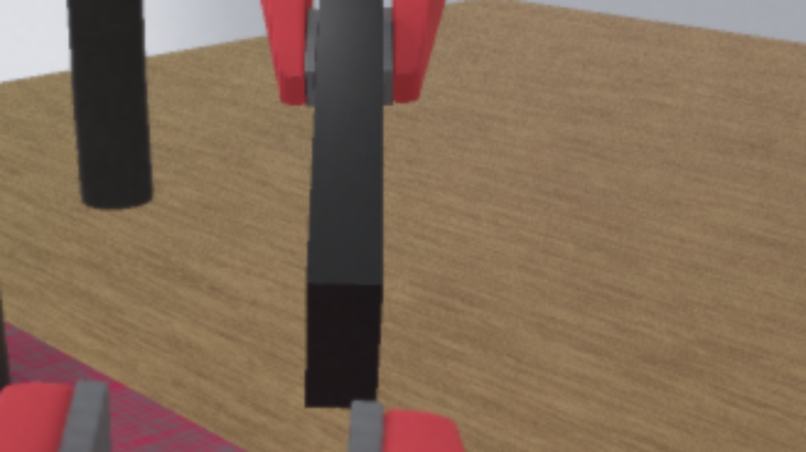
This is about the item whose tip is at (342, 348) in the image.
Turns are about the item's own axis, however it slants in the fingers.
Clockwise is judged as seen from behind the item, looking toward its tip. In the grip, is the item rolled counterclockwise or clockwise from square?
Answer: Counterclockwise

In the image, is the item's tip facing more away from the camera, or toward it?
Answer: Toward

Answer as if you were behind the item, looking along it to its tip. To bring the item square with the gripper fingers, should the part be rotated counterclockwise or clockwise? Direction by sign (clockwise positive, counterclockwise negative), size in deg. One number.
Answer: 3
